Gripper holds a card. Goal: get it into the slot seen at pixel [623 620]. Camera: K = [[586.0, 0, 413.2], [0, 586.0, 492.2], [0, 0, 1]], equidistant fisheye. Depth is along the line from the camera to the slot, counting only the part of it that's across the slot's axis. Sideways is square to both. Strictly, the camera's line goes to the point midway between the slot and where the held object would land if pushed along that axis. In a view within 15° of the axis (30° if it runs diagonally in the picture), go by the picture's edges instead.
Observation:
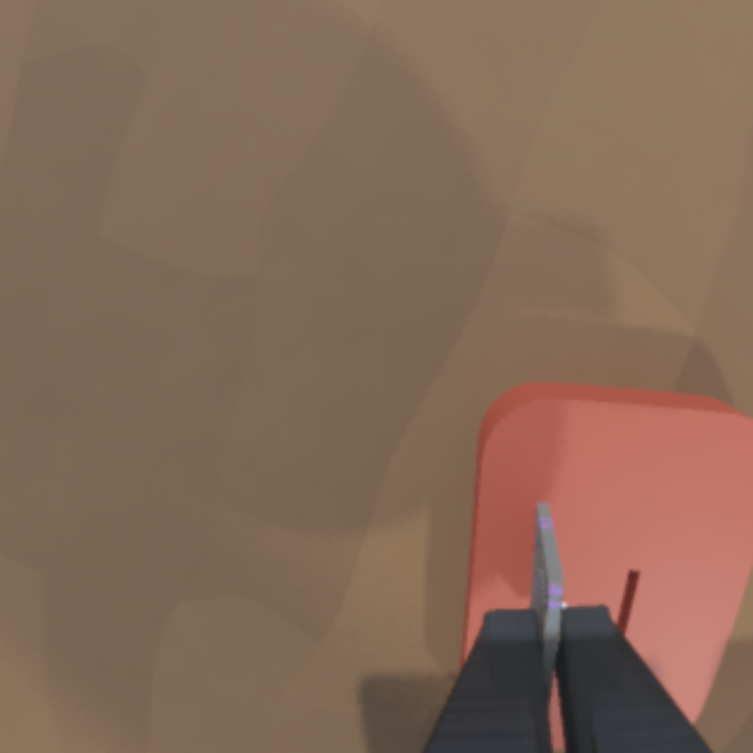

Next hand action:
Swing the card's rear end 3° right and 6° away from the camera, pivoting on its leading end. Roll it 3° clockwise, as seen from its rear end. Shift the card 12 mm right and 22 mm away from the camera. Then slide it straight in.
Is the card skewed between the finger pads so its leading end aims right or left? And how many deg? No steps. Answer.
8° right
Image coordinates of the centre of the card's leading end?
(538, 562)
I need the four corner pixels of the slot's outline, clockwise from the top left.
(628, 569), (640, 570), (616, 666), (605, 666)
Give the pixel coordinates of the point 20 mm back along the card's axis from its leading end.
(544, 616)
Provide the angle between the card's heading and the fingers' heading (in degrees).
32
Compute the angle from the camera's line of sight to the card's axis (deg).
25
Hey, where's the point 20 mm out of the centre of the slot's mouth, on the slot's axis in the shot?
(648, 682)
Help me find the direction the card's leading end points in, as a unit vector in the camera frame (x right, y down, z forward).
[0.15, -0.31, 0.94]
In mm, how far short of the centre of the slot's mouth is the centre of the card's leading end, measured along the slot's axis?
2 mm
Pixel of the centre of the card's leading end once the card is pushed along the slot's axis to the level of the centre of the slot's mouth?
(537, 557)
